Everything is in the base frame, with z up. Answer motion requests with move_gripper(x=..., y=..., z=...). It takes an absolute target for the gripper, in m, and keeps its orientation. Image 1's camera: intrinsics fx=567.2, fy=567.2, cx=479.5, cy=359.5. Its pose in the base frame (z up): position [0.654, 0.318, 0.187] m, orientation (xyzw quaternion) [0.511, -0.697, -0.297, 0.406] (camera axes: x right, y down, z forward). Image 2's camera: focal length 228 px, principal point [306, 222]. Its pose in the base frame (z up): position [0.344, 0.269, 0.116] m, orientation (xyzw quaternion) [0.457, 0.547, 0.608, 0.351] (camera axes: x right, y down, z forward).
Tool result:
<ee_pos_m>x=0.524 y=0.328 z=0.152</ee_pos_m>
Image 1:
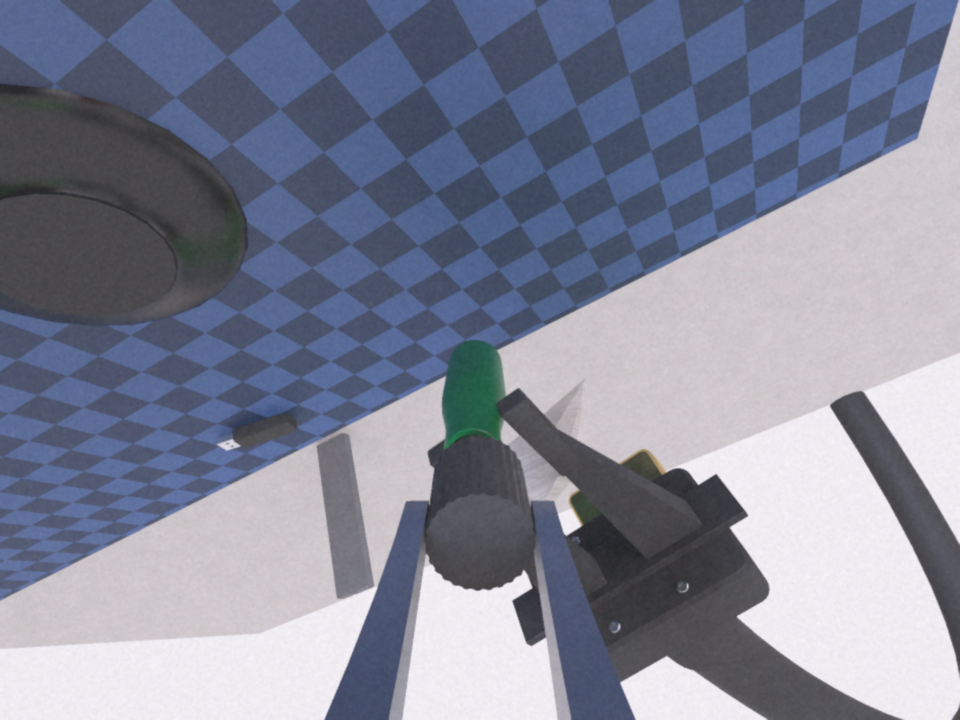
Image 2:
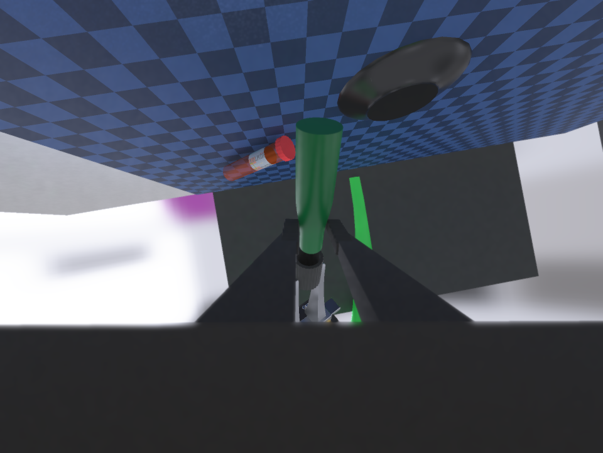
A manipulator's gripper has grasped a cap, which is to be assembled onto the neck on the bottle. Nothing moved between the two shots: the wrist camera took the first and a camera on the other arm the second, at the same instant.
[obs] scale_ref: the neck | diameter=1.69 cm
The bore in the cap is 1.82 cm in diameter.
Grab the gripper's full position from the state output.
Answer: x=0.524 y=0.328 z=0.152

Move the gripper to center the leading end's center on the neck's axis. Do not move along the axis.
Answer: move_gripper(x=0.524, y=0.330, z=0.152)
